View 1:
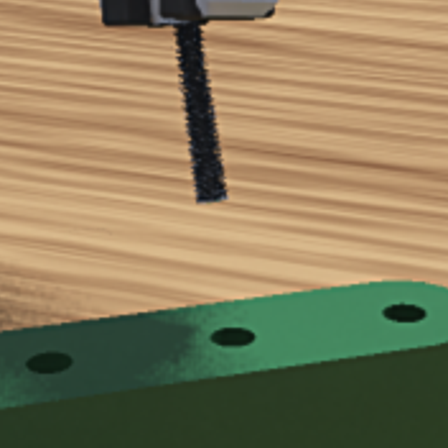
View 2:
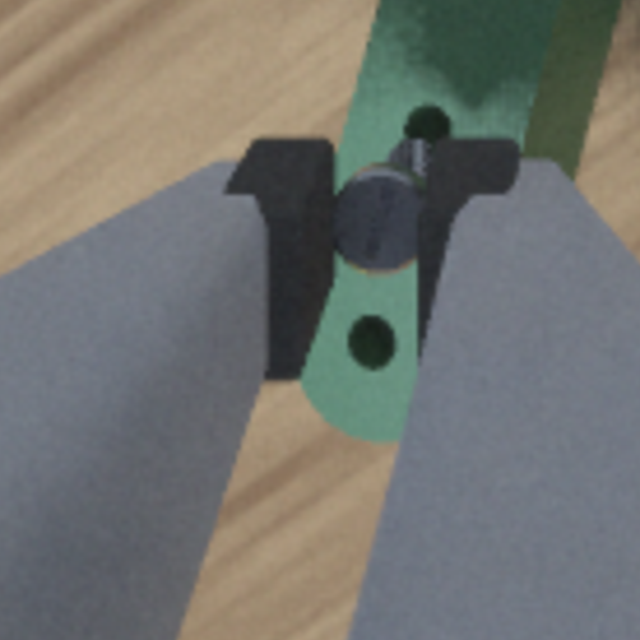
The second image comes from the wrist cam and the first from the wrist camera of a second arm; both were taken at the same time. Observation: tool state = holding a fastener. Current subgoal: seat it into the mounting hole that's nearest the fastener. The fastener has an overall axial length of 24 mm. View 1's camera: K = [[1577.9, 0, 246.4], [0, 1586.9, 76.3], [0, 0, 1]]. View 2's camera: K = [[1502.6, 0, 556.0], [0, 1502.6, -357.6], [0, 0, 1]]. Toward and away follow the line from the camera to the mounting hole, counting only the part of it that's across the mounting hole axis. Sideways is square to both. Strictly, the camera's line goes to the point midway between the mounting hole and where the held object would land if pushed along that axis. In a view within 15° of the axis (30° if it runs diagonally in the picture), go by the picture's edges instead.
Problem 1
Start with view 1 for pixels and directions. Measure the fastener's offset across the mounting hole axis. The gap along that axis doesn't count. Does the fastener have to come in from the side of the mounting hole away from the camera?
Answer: Yes
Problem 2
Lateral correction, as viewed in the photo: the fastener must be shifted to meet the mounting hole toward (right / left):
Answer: Right
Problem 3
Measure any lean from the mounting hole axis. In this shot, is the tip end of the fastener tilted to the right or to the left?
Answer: It's tilted to the right.
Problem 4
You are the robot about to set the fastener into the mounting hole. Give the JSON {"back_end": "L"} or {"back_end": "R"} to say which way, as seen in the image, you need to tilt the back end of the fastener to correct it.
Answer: {"back_end": "R"}
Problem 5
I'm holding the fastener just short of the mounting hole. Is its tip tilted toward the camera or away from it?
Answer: Toward the camera.
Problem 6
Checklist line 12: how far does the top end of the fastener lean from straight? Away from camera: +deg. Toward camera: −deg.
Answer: 13°
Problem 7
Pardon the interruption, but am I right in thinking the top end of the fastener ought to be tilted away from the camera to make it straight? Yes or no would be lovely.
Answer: No
